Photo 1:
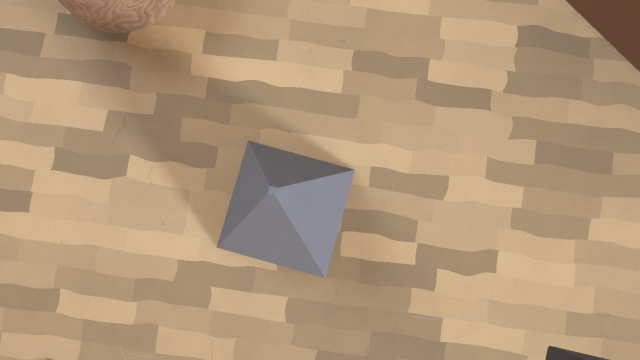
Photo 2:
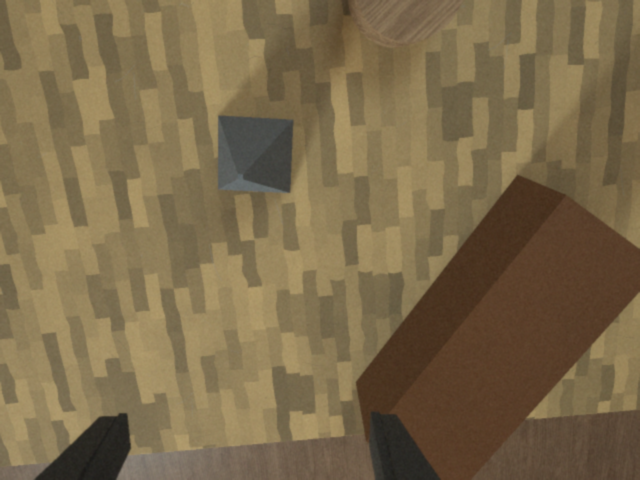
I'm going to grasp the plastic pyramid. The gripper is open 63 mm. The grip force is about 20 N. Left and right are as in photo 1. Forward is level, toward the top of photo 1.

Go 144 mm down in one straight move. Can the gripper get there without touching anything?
Yes
